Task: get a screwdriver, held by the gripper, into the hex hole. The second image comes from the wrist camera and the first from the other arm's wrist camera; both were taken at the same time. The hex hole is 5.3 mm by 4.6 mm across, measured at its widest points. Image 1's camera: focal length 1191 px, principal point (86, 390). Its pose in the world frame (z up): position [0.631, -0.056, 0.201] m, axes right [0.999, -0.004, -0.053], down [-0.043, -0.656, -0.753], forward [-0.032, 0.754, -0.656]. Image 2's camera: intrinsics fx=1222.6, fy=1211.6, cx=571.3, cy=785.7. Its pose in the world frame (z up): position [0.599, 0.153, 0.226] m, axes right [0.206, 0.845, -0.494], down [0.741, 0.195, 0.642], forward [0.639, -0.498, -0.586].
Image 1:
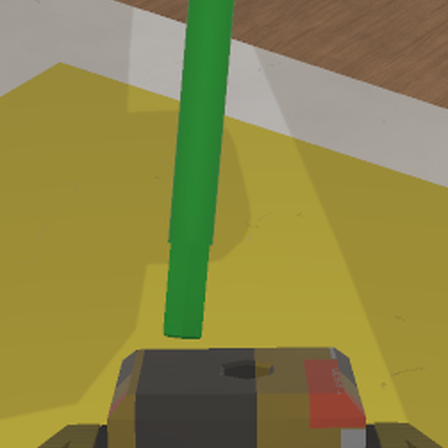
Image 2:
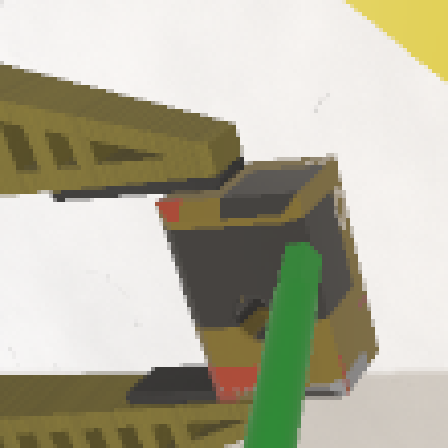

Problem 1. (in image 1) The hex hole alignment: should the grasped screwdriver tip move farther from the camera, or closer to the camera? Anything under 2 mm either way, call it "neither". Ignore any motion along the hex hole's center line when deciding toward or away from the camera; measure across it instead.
closer

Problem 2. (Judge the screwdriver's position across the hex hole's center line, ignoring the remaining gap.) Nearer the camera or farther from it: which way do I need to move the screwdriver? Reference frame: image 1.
Nearer the camera.

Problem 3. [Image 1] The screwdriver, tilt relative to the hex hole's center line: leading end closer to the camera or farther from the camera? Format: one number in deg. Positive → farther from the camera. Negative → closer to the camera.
-13

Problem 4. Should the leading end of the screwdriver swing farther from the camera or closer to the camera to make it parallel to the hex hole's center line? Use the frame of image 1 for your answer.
farther

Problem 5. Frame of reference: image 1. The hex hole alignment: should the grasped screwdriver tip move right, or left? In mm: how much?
right, 6.7 mm

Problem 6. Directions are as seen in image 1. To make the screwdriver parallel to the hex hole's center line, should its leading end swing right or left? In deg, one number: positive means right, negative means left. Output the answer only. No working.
6

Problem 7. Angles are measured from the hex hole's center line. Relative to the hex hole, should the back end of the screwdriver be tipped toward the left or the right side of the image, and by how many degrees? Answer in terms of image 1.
Toward the left side, 6 degrees
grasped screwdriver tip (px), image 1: (182, 337)
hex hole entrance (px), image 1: (246, 369)
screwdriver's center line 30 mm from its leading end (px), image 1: (207, 51)
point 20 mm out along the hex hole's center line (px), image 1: (245, 170)
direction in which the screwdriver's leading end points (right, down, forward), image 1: [-0.08, 0.99, 0.13]
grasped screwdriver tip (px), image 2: (301, 260)
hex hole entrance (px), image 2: (254, 319)
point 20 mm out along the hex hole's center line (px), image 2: (190, 390)
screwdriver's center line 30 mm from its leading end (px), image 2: (279, 391)
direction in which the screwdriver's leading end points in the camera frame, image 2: [-0.08, -0.73, 0.68]
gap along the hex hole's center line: 0.9 mm
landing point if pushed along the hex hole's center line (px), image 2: (304, 257)
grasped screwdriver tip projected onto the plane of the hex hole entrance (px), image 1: (182, 344)
